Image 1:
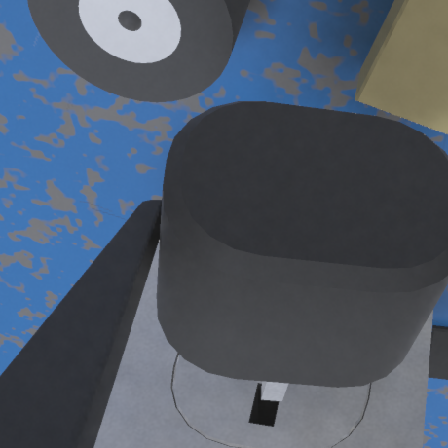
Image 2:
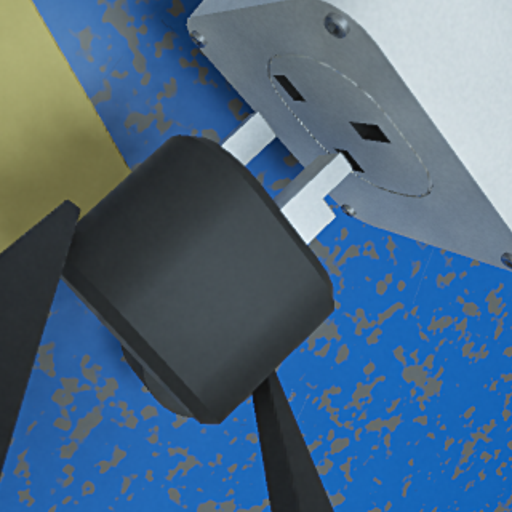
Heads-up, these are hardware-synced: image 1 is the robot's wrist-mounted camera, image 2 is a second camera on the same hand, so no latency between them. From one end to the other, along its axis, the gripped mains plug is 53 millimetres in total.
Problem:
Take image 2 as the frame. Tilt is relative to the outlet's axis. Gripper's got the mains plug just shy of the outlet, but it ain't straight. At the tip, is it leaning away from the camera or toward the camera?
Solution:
Away
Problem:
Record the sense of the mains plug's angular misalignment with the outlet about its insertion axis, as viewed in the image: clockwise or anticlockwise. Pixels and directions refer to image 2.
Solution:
anticlockwise
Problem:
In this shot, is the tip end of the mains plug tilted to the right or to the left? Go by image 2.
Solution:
It's tilted to the right.
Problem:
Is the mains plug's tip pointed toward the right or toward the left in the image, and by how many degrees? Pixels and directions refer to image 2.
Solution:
Toward the right, 5.9°
